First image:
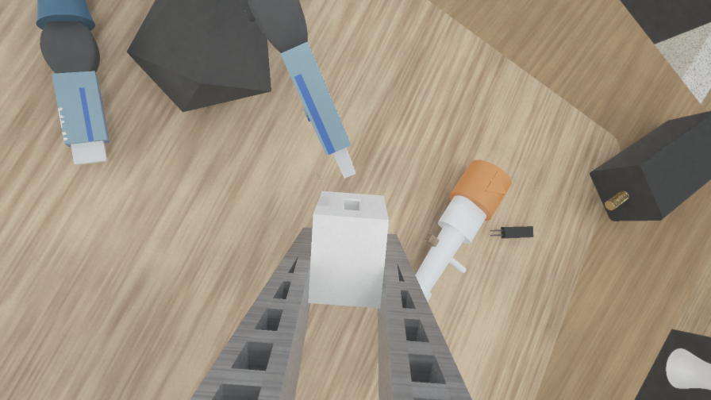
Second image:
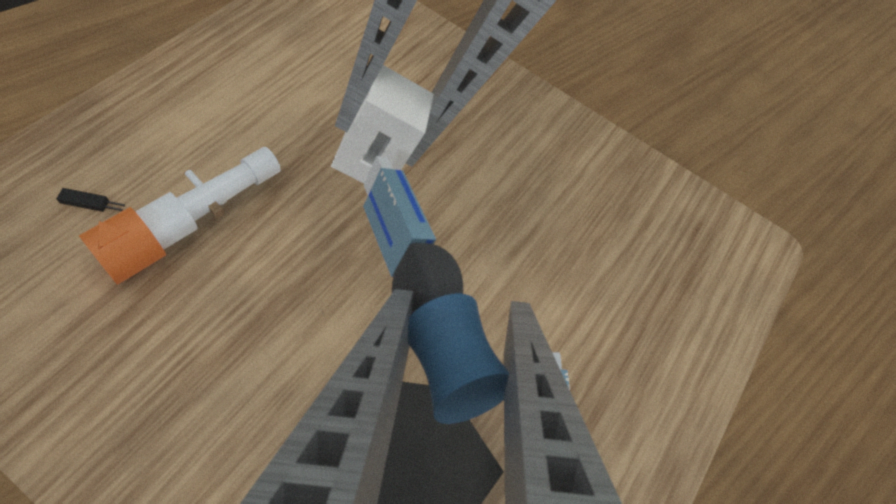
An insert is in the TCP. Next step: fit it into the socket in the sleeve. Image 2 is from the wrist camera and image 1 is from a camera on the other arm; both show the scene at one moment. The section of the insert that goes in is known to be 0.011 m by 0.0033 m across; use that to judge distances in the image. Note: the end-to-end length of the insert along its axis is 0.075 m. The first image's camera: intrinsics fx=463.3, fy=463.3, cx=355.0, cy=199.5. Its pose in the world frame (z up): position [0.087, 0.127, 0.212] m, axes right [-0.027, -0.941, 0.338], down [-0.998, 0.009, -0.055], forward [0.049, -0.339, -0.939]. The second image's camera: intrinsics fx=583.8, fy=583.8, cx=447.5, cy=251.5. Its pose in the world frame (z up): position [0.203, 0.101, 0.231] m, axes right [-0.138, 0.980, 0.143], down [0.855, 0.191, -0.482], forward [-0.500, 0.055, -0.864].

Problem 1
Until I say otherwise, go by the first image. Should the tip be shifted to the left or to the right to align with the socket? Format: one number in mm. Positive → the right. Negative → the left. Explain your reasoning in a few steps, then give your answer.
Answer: Tip at [348, 171], socket at [352, 204]
Gap along the axis ≈ 9.0 mm
Pushed straight in, it lands at [346, 203]
Its miss has a component of 5.5 px to the left
Scale that way ≈ 3.62 px/mm
Offset = 5.5 / 3.62 = 1.5 mm
Final answer: 1.5

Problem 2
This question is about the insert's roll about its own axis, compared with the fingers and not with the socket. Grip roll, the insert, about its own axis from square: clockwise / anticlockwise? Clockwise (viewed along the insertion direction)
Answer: clockwise

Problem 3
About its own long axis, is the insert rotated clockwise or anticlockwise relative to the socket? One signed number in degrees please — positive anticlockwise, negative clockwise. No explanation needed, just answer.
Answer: 5

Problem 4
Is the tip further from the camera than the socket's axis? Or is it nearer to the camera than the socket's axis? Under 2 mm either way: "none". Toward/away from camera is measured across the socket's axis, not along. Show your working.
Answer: The first image: tip at [348, 171], socket at [352, 204]
The second image: tip at [374, 170], socket at [376, 150]
Let g be the gap along the axis, d the offset away from the first image's camera, and s the offset to the right in the first image
s ≈ -1.5 mm
In the first image it looks 8.8 mm out along the axis: 0.97 g + 0.25 d = 8.8
In the second image it looks 5.7 mm out along the axis: 0.57 g + 0.81 d - 0.14 s = 5.7
Solving: g = 8.9 mm, d = 0.5 mm
Final answer: none

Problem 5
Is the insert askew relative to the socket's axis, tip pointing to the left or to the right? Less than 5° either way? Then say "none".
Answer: right

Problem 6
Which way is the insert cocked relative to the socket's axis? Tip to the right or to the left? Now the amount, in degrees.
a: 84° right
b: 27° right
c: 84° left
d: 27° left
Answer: b

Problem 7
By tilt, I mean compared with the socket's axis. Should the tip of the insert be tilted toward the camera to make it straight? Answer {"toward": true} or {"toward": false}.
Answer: {"toward": true}

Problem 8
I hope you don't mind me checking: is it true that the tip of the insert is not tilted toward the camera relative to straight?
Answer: Yes

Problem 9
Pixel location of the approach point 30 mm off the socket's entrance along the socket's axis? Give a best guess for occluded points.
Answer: [360, 92]

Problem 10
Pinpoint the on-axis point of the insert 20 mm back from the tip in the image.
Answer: [318, 102]

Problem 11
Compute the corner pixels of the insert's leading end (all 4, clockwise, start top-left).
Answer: [342, 169], [352, 164], [355, 173], [344, 178]

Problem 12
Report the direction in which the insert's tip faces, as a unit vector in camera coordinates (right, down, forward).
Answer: [0.39, 0.87, 0.30]

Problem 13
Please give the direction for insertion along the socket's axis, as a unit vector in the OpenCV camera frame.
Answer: [-0.08, 0.97, 0.24]

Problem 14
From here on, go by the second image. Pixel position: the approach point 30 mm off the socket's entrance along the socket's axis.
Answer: [355, 212]

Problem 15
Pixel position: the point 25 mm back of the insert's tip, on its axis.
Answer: [401, 232]

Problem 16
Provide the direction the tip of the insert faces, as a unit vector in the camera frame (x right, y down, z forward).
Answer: [-0.36, -0.73, 0.58]

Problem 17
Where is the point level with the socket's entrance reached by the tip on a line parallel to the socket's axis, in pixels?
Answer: [380, 153]
